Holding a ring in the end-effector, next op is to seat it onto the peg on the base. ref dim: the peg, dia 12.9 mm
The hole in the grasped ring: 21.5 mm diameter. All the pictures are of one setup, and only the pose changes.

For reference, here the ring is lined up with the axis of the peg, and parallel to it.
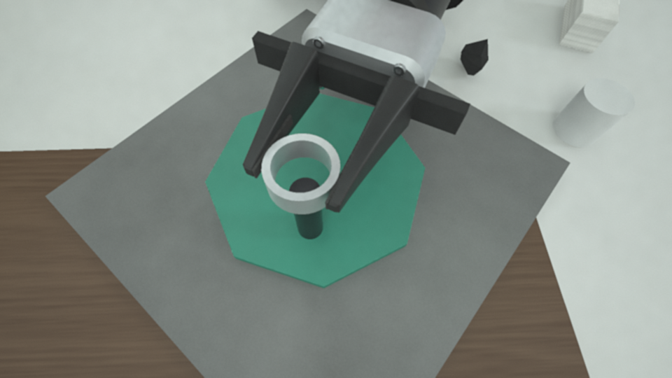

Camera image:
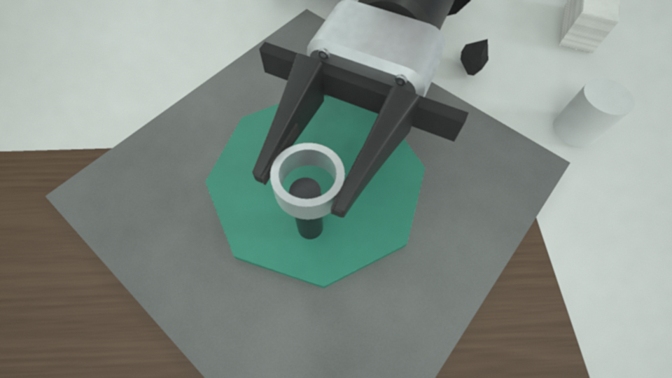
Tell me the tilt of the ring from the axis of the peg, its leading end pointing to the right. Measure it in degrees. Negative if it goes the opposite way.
-1
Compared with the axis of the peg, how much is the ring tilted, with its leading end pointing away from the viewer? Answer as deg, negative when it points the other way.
-1
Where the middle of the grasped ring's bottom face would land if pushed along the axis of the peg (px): x=309, y=189

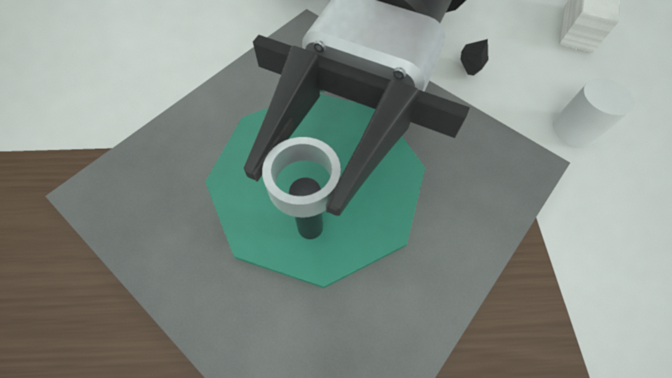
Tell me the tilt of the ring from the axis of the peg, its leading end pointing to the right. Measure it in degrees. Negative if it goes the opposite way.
0
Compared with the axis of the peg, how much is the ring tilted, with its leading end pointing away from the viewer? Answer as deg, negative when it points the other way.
0
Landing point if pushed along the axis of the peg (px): x=305, y=192

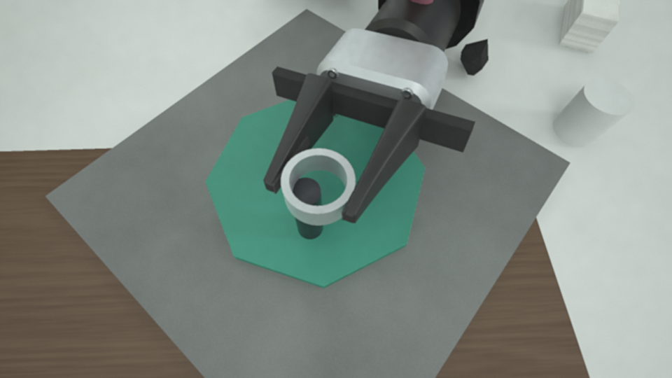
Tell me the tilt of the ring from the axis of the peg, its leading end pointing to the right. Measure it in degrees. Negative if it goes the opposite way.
0
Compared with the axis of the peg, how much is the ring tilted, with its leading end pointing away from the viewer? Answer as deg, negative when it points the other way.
0
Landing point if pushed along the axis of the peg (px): x=319, y=194
